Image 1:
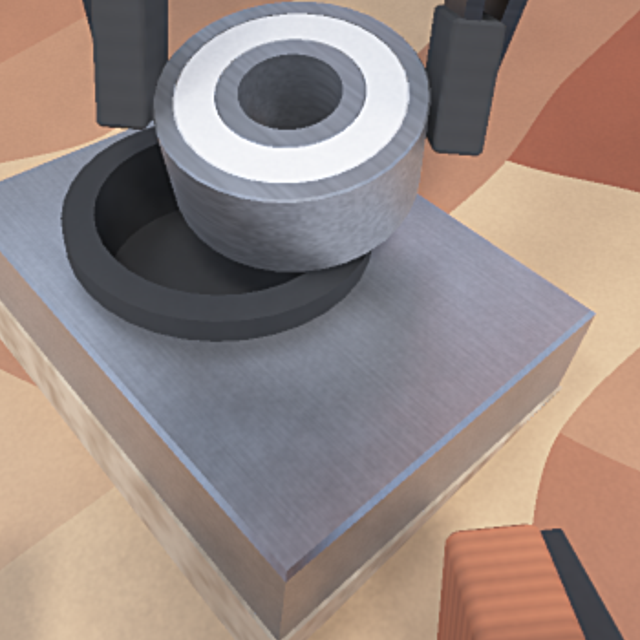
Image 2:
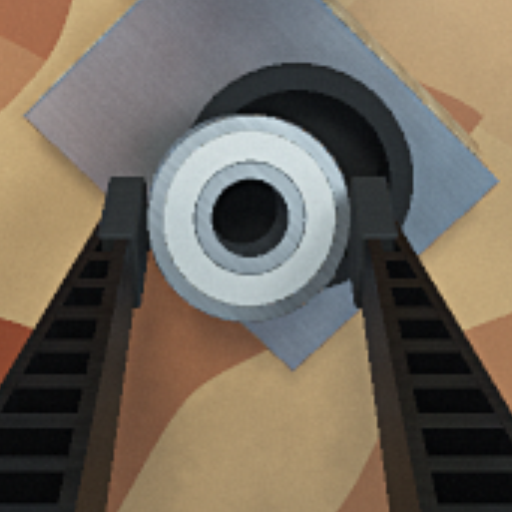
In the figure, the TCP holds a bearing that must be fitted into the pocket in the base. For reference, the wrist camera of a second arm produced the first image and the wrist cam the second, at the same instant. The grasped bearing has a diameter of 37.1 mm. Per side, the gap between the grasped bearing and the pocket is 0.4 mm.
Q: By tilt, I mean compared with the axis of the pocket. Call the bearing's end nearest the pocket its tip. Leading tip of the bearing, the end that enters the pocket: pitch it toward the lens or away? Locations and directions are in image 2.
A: Toward the lens
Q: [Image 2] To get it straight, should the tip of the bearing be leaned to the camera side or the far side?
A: Lean it 13° to the camera side.
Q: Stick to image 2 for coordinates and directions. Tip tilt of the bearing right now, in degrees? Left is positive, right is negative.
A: +7°
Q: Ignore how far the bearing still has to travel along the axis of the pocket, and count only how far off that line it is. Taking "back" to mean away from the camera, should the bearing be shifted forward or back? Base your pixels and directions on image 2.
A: forward
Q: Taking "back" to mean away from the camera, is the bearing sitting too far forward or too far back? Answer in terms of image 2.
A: too far back
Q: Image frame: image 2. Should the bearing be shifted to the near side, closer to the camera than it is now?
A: Yes
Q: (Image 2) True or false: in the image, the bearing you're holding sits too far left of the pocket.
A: True
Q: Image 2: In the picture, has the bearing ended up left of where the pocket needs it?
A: Yes
